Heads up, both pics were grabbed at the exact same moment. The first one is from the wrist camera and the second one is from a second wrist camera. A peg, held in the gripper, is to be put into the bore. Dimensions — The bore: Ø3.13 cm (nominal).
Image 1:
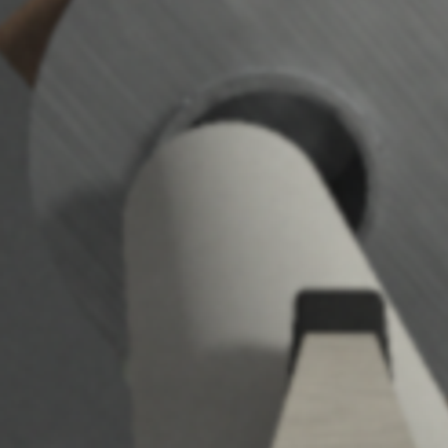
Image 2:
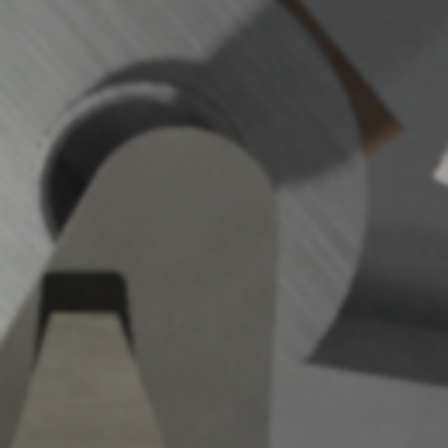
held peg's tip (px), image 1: x=226, y=223
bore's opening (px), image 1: x=268, y=191
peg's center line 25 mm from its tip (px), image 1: x=245, y=287
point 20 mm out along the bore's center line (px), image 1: x=261, y=233
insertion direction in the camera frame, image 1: [0.00, -0.20, 0.98]
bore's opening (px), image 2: x=142, y=194
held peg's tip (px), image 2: x=182, y=221
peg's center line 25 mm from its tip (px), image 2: x=164, y=279
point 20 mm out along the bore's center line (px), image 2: x=149, y=234
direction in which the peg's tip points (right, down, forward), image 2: [0.17, -0.19, 0.97]
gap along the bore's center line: 14.6 mm
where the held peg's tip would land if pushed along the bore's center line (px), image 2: x=174, y=192
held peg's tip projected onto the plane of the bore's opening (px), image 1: x=234, y=193
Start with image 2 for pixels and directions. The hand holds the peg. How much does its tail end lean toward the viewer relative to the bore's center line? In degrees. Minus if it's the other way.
+3
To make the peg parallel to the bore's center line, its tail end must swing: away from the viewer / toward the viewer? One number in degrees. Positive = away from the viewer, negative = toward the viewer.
+3
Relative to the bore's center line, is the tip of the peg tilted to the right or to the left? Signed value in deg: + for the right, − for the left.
+10
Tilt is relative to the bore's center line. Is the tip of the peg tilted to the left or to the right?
The tip is tilted to the right.
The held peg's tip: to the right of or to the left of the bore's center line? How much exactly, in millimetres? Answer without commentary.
5.2 mm right
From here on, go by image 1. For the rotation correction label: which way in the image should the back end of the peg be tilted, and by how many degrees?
Left, 10°
